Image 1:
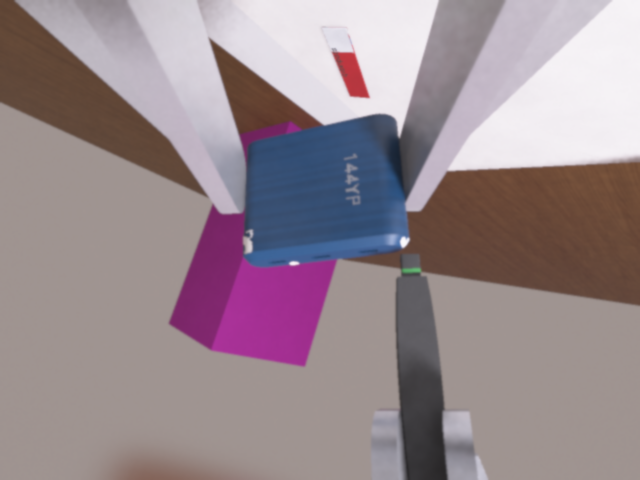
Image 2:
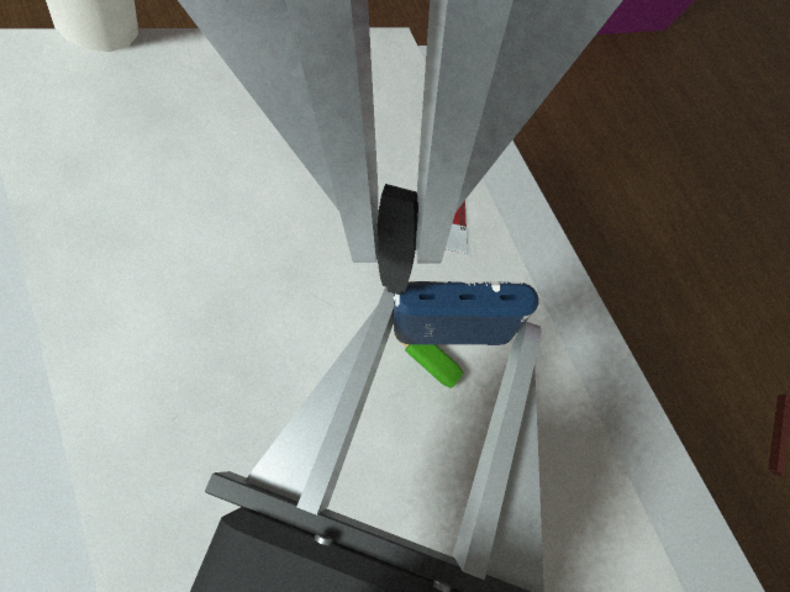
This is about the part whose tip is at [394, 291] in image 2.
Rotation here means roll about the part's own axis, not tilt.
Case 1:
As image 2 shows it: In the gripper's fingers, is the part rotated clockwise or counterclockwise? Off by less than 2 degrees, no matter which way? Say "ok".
Clockwise
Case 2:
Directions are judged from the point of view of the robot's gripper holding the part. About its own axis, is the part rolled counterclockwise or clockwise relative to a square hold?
Clockwise
